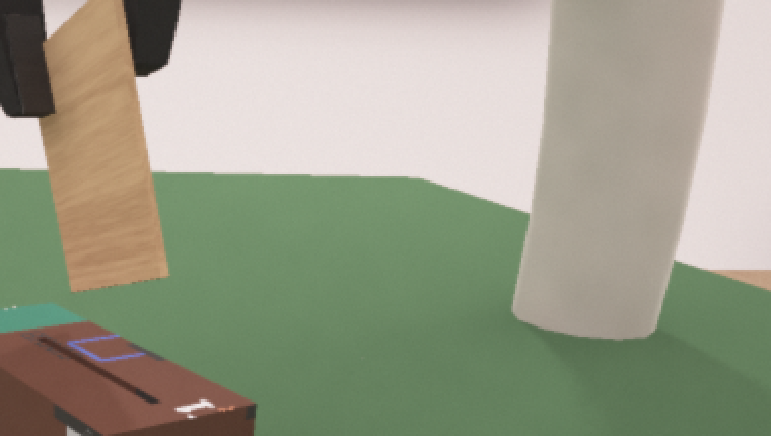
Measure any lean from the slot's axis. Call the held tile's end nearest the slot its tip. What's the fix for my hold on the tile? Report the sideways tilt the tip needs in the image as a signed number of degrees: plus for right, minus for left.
-12°
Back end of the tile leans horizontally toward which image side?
Left
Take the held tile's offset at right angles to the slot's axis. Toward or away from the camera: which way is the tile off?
Away from the camera
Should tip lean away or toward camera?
away
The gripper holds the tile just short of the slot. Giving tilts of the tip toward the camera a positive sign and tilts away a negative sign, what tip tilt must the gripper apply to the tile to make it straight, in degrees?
-13°
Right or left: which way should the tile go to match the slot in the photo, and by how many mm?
Left, 6.1 mm
